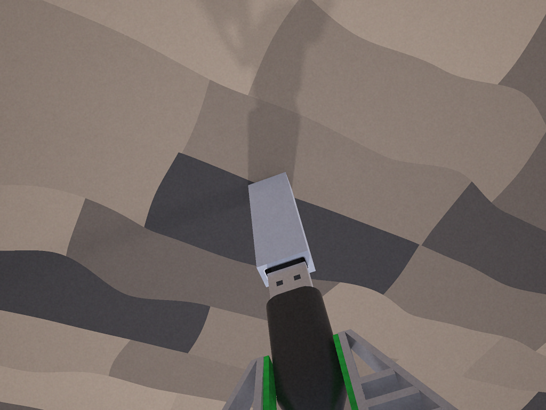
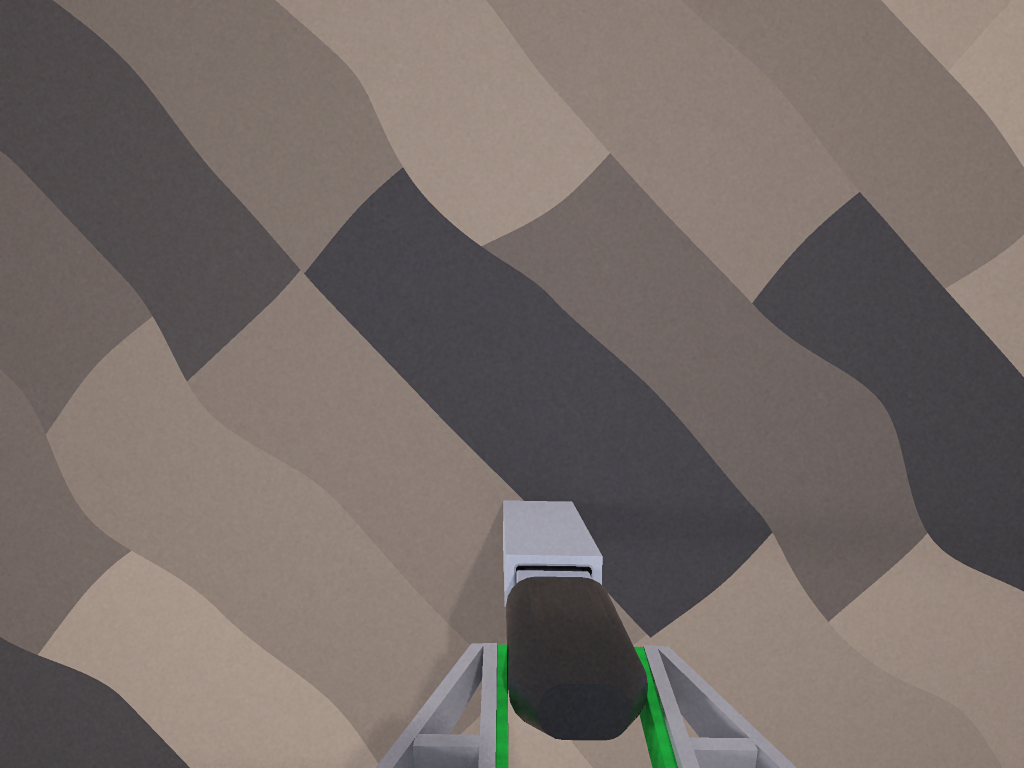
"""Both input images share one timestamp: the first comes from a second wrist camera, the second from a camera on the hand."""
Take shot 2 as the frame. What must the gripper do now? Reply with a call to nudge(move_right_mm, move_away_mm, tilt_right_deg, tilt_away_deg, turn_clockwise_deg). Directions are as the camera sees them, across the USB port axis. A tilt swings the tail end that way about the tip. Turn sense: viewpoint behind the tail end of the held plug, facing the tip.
nudge(0.3, 0.1, 0, 0, 0)
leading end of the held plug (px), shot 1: (288, 272)
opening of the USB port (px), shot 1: (286, 269)
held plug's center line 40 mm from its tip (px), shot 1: (313, 397)
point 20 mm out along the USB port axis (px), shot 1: (296, 320)
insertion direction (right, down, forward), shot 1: [-0.10, -0.52, 0.85]
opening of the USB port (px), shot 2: (553, 581)
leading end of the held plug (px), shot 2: (552, 584)
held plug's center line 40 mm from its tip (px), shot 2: (578, 689)
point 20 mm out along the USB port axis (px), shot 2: (564, 622)
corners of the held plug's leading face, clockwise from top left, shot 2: (516, 569), (589, 571), (588, 598), (515, 596)
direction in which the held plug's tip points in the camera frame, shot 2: [-0.02, -0.02, 1.00]
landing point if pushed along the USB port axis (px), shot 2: (551, 581)
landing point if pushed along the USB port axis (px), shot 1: (287, 268)
